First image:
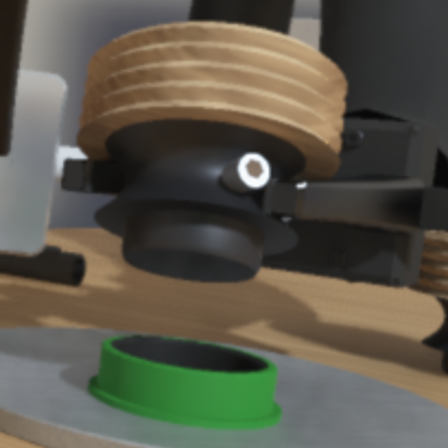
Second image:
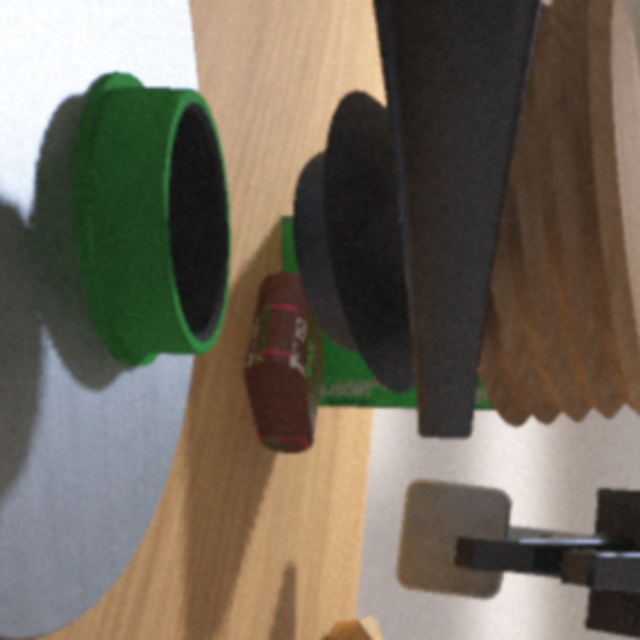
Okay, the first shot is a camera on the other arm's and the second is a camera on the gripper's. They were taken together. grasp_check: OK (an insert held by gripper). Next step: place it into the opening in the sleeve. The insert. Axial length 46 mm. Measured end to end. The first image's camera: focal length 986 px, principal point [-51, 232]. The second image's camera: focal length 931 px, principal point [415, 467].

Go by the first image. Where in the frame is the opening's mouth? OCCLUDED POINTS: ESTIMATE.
[188, 353]
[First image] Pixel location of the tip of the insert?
[188, 266]
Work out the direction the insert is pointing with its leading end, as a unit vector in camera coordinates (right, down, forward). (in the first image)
[-0.18, 0.96, -0.23]
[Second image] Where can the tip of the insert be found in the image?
[335, 254]
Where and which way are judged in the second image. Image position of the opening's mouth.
[202, 226]
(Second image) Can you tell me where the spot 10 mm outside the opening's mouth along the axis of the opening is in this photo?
[268, 227]
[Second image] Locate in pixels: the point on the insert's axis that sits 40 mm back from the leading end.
[597, 212]
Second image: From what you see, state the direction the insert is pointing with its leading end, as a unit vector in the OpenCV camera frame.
[-0.94, 0.07, 0.34]
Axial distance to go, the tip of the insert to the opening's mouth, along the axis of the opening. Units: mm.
20.0 mm
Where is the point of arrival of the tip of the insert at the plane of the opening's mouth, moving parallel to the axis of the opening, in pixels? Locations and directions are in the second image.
[206, 251]
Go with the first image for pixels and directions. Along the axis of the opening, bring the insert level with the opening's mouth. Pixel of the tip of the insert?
[177, 355]
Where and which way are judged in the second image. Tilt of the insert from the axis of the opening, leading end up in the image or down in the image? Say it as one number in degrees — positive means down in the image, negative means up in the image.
9
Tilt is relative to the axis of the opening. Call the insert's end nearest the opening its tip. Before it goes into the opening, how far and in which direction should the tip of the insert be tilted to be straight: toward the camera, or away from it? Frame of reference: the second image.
16° toward the camera
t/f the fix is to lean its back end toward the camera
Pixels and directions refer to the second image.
false
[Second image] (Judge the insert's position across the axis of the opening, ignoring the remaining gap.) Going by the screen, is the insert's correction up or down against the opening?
The correction is up on the screen.
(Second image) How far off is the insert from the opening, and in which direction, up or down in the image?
3.8 mm down
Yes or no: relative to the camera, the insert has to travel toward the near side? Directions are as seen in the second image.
Yes
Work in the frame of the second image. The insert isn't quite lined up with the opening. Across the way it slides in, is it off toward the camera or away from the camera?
away
